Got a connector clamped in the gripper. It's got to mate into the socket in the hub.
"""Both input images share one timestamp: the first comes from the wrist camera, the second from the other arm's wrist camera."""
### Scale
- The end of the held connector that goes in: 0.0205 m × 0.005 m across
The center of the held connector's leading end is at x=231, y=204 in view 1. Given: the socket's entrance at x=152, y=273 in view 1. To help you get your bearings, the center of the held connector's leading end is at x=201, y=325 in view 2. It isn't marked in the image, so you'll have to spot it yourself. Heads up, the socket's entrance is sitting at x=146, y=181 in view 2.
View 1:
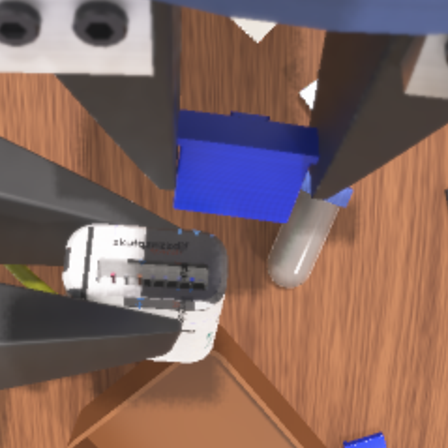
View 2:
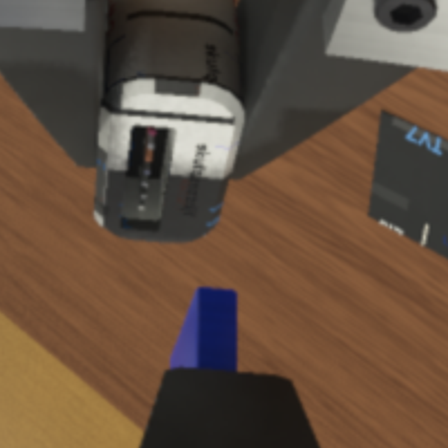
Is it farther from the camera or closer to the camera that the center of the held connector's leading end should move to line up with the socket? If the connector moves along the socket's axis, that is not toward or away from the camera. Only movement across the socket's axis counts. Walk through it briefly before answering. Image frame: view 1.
View 1: leading end at x=231, y=204, socket at x=152, y=273
View 2: leading end at x=201, y=325, socket at x=146, y=181
Let g be the gap along the axis, d the offset away from view 1's camera, and s the offset to the right in view 1
s ≈ 12.8 mm
In view 1 it looks 12.5 mm out along the axis: 0.42 g + 0.9 d - 0.09 s = 12.5
In view 2 it looks 18.2 mm out along the axis: 0.78 g + 0.08 d + 0.62 s = 18.2
Solving: g = 12.2 mm, d = 9.5 mm
Final answer: closer
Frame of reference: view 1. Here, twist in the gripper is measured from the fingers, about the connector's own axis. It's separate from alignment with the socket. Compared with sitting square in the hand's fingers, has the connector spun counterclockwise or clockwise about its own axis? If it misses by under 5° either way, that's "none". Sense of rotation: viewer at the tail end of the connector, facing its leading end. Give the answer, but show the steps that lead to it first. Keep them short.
Across its leading end, its midline runs from x=173, y=197 to x=287, y=212
Square in the fingers, that would run from x=173, y=199 to x=287, y=210
So it's rolled about 3° clockwise
Final answer: none
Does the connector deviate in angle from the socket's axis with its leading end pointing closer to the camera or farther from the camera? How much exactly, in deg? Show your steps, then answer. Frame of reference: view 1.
Leading end at x=231, y=204
20 mm back along its center line: x=247, y=140
If it were straight, that would be at x=243, y=140
The difference has a component of 0.6 px farther from the camera
At about 5.22 px/mm, that's 0.6 / 5.22 = 0.1 mm
Its tail end leans asin(0.1 / 20) = 0° that way
Final answer: 0°
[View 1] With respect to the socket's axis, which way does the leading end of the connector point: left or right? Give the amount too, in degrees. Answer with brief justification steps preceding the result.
Leading end at x=231, y=204
20 mm back along its center line: x=247, y=140
If it were straight, that would be at x=243, y=140
The difference has a component of 4.3 px right
At about 6.42 px/mm, that's 4.3 / 6.42 = 0.7 mm
Its tail end leans asin(0.7 / 20) = 2° that way, so its leading end points left
Final answer: left, 2°
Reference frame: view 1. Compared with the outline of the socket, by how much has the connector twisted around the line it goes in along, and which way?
Clockwise, 3°.
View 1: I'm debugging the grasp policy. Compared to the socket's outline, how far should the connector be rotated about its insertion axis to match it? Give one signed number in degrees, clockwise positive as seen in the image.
-3°
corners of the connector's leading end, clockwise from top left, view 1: x=175, y=185, x=288, y=200, x=287, y=224, x=172, y=209
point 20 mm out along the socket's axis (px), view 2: x=141, y=321
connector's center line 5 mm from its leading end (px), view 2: x=201, y=360
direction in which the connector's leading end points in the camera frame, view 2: [0.10, -0.89, 0.45]
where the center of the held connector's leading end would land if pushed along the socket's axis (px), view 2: x=201, y=247
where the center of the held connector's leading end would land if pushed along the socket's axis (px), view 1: x=224, y=236
